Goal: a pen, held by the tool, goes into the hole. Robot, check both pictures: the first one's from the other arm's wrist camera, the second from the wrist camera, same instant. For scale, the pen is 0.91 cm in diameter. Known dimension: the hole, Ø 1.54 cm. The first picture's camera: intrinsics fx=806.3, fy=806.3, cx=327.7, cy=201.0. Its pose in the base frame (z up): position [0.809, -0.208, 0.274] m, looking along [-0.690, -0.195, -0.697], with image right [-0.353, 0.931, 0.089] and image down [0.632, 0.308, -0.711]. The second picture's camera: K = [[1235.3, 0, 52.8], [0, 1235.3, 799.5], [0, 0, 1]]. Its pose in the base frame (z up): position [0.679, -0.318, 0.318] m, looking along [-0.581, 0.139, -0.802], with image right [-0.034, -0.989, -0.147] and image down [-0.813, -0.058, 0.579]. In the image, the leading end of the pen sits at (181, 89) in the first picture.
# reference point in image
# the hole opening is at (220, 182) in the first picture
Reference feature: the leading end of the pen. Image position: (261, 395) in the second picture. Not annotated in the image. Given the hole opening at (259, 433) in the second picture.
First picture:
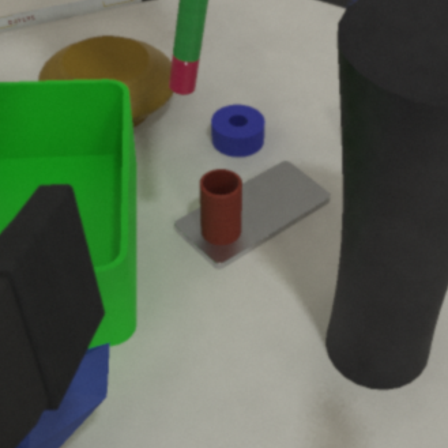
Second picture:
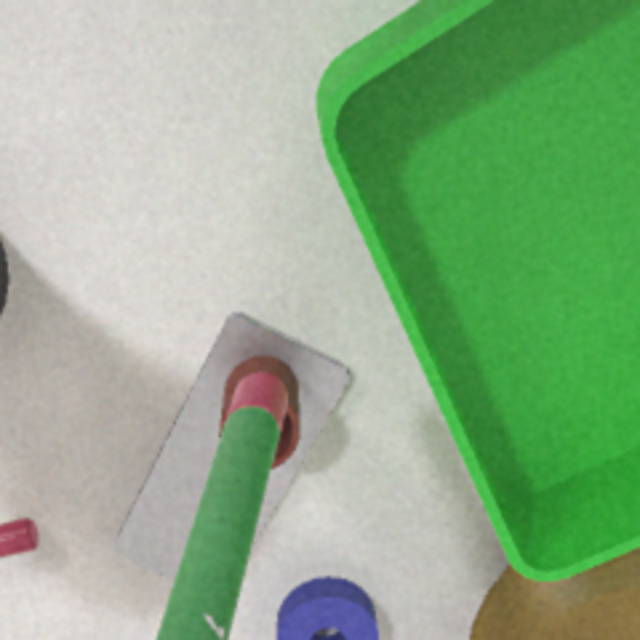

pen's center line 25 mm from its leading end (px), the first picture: (190, 24)
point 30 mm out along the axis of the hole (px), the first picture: (220, 128)
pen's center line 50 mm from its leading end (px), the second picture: (218, 548)
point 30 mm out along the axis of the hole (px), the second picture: (257, 482)
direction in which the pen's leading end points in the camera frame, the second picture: [0.24, -0.66, 0.71]
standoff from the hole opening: 0.070 m
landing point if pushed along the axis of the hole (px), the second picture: (265, 292)
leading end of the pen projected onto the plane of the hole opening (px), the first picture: (188, 230)

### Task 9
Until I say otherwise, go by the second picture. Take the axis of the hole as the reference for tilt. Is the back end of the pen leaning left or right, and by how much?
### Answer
Left, 6.1°

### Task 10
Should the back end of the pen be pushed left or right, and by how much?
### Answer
Right, 6.1°

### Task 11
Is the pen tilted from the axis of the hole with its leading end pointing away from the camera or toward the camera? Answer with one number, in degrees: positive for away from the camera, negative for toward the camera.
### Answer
-6.8

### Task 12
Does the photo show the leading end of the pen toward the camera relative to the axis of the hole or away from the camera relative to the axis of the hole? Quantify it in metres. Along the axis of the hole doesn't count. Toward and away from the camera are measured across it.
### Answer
toward, 0.031 m

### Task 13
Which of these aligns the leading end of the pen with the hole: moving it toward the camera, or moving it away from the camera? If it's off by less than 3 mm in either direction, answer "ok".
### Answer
away

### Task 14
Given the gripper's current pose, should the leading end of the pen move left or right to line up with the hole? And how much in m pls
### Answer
0.000 m

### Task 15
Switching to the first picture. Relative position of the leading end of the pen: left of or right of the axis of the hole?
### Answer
left

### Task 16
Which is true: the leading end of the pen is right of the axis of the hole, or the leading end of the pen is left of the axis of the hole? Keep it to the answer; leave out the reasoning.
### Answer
left
